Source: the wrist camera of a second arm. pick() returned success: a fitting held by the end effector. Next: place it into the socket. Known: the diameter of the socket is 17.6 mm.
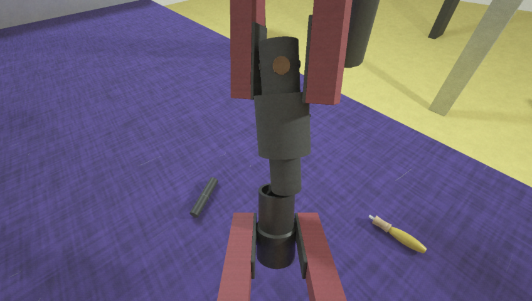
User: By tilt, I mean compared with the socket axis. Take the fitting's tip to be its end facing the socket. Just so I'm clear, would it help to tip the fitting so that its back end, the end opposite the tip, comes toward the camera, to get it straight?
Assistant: Yes

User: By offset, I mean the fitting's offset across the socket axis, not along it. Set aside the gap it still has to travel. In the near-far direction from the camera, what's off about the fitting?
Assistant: It's too near the camera.

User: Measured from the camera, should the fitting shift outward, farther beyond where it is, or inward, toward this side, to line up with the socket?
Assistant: Outward

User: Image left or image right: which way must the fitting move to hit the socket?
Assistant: Image left

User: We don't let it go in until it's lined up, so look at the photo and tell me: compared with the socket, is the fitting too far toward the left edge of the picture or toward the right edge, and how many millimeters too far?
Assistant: Toward the right edge, 5.5 mm

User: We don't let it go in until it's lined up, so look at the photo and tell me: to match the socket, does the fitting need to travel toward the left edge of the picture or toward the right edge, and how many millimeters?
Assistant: Toward the left edge, 5.5 mm

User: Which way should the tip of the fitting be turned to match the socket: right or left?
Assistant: Left

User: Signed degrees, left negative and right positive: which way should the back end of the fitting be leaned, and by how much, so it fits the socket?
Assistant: +4°

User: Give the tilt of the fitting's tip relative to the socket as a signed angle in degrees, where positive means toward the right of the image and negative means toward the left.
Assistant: +4°
